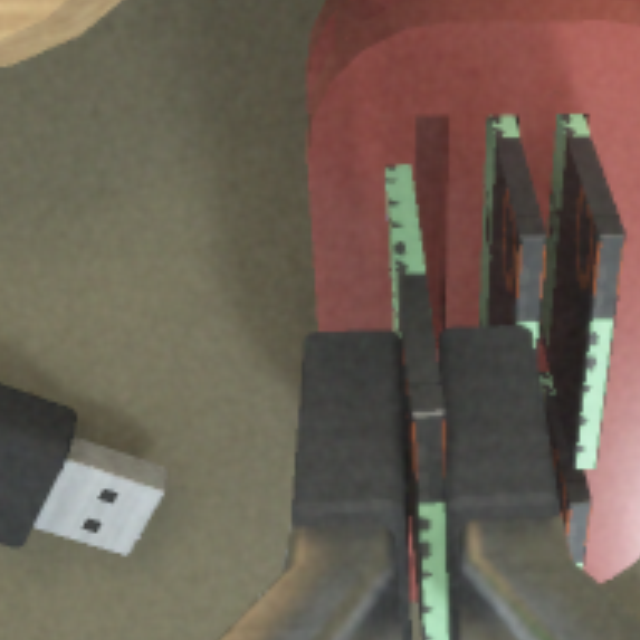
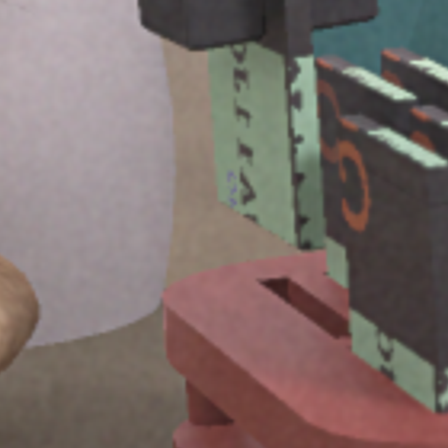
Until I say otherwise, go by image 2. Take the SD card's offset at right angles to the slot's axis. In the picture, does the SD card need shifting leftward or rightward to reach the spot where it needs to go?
It needs shifting rightward.
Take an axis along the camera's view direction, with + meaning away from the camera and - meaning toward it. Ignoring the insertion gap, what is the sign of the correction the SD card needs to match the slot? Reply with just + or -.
+
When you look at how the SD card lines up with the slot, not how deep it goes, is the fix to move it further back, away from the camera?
Yes
